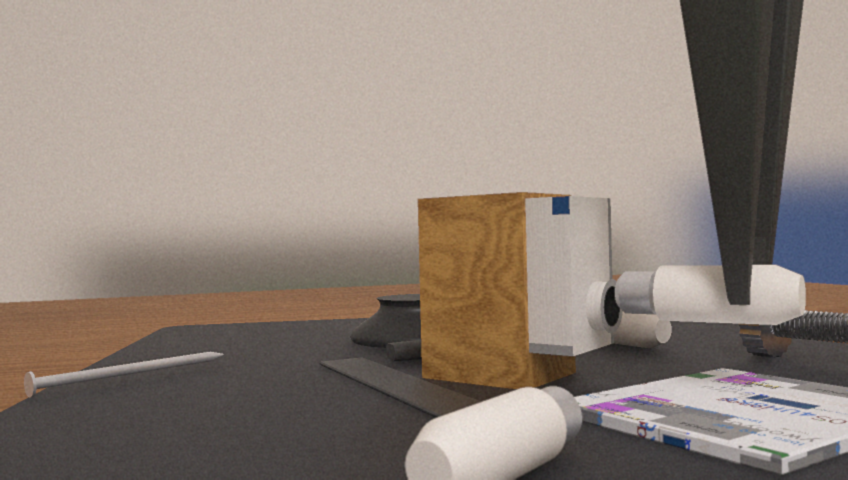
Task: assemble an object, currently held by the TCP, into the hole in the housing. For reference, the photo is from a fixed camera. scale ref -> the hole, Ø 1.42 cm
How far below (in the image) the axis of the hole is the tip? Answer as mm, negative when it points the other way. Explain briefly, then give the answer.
Tip at x=620, y=292, hole at x=612, y=306
Gap along the axis ≈ 7.3 mm
Pushed straight in, it lands at x=600, y=291
Its miss has a component of 14.1 px toward the top of the picture
Scale that way ≈ 2.92 px/mm
Offset = 14.1 / 2.92 = 4.8 mm
So: -4.8

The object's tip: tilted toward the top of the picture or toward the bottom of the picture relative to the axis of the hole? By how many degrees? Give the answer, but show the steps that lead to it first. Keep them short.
Tip at x=620, y=292
50 mm back along its center line: x=784, y=295
If it were straight, that would be at x=783, y=296
The difference has a component of 1.8 px toward the top of the picture
At about 3.43 px/mm, that's 1.8 / 3.43 = 0.5 mm
Its back end leans asin(0.5 / 50) = 1° that way, so its tip points toward the bottom of the picture
So: 1° down

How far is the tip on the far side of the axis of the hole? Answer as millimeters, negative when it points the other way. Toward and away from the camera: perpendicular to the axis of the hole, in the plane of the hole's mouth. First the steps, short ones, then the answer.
Tip at x=620, y=292, hole at x=612, y=306
Gap along the axis ≈ 7.3 mm
Pushed straight in, it lands at x=600, y=291
Its miss has a component of 12.2 px nearer to the camera
Scale that way ≈ 1.21 px/mm
Offset = 12.2 / 1.21 = 10.1 mm
So: -10.1

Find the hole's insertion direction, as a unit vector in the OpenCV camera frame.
[-0.79, 0.01, 0.61]

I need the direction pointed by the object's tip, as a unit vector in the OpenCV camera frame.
[-0.81, 0.02, 0.59]
